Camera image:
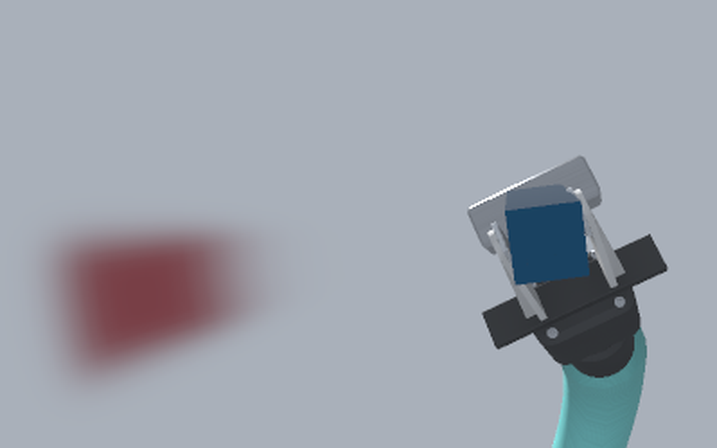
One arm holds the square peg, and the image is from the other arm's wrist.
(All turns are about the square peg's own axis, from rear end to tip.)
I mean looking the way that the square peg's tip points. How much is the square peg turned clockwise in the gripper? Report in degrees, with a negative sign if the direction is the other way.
-18
